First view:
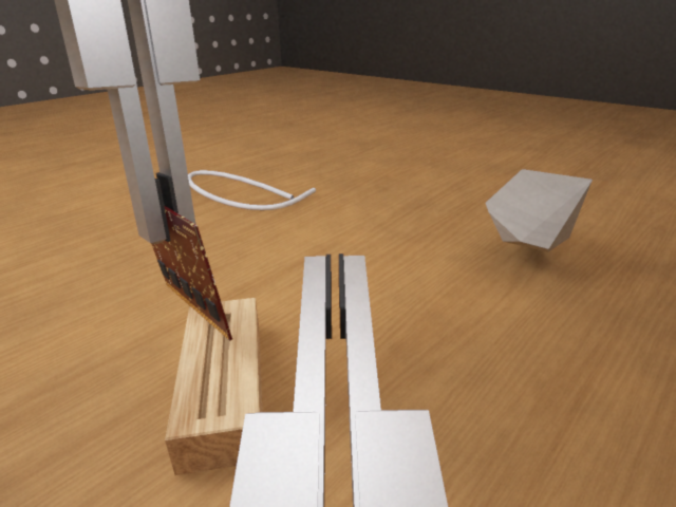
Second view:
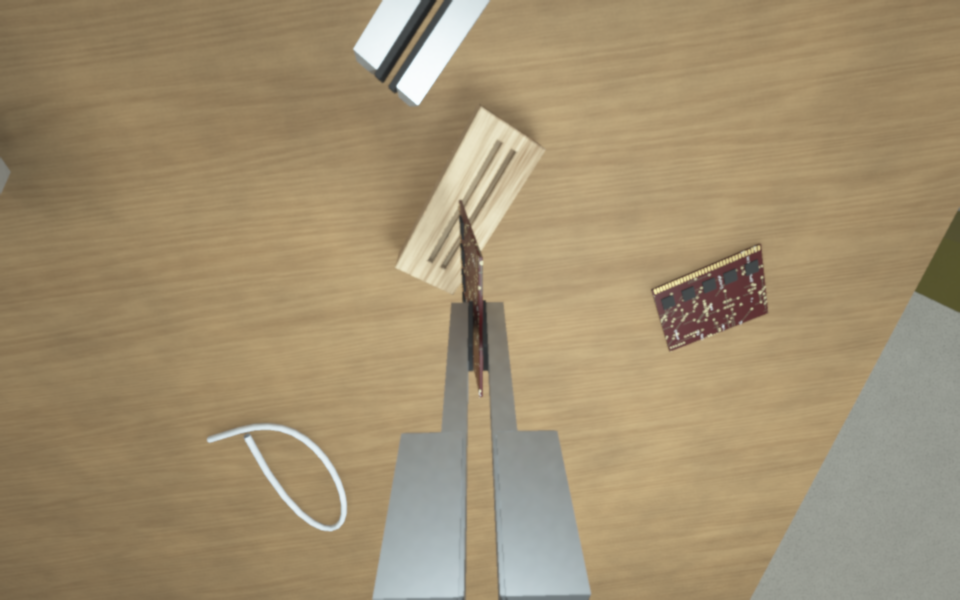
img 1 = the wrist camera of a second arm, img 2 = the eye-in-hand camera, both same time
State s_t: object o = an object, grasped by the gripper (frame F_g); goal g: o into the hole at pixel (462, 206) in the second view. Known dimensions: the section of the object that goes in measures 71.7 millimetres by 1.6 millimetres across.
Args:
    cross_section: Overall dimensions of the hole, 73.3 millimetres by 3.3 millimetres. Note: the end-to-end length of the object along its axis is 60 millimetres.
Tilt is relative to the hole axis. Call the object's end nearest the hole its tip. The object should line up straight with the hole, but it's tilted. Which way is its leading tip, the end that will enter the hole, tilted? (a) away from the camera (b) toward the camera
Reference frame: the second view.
b
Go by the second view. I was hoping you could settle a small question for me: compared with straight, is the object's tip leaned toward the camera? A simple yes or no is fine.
Yes
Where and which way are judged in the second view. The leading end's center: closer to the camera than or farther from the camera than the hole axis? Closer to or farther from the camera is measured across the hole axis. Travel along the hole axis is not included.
farther
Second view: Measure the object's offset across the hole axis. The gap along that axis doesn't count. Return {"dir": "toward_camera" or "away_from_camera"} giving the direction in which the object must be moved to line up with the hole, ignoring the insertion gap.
{"dir": "toward_camera"}
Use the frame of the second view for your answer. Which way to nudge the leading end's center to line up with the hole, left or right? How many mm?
right, 2.3 mm
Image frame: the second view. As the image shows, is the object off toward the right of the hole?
No
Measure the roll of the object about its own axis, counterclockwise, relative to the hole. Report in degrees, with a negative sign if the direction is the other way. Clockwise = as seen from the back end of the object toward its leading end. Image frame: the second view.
32
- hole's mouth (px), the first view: (225, 356)
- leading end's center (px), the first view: (196, 310)
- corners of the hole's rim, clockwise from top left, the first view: (224, 313), (230, 312), (225, 414), (217, 415)
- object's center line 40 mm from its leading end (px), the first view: (173, 243)
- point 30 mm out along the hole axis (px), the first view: (216, 306)
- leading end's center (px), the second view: (462, 265)
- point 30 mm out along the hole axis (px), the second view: (464, 226)
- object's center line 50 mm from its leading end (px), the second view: (477, 321)
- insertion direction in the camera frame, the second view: [-0.07, -0.51, 0.86]
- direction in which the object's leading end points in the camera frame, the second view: [-0.16, -0.55, 0.82]
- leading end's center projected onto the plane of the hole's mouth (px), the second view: (461, 255)
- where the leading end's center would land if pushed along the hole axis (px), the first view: (200, 329)
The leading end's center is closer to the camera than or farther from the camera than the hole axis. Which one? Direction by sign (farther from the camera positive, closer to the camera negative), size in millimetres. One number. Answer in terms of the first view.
26.6
